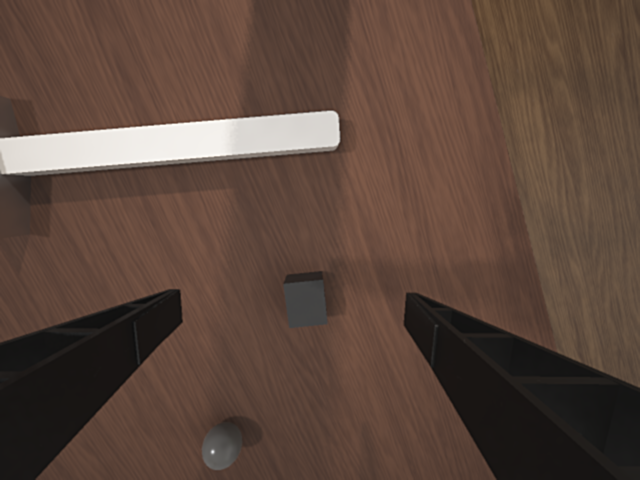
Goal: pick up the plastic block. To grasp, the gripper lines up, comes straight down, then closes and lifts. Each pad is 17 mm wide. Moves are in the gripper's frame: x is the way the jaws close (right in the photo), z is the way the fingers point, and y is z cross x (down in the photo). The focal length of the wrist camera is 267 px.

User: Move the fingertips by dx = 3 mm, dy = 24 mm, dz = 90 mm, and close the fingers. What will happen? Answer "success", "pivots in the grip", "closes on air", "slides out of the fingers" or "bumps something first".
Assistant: success

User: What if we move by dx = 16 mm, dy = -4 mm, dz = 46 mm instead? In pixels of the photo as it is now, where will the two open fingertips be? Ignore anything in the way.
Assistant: [243, 269] and [407, 272]

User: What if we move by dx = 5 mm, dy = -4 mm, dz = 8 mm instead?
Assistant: [199, 291] and [409, 294]
